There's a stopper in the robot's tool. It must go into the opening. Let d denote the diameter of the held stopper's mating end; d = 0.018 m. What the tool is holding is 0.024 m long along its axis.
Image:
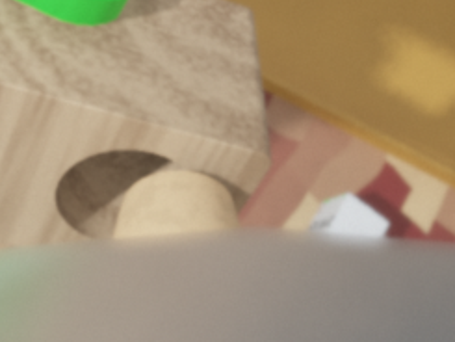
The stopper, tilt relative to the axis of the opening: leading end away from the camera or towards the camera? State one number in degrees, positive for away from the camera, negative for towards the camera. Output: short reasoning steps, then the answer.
If it were straight, the stopper would be seen about 50° from end-on
It's seen about 49° from end-on
Its back end leans 50 - 49 = 1° towards the camera, so its leading end points away from the camera
Final answer: 1

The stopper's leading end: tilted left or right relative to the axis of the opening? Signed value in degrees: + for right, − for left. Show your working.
Leading end at (177, 209)
10 mm back along its center line: (178, 275)
If it were straight, that would be at (179, 276)
The difference has a component of 0.2 px left
At about 8.55 px/mm, that's 0.2 / 8.55 = 0.0 mm
Its back end leans asin(0.0 / 10) = 0° that way
Final answer: 0

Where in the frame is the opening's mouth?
(127, 199)

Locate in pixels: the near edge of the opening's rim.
(126, 149)

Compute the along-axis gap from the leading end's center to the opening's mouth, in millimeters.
1.8

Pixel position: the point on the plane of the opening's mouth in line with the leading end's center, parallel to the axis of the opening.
(177, 198)

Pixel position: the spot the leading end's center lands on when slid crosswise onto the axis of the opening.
(127, 211)

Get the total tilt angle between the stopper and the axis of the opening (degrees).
1
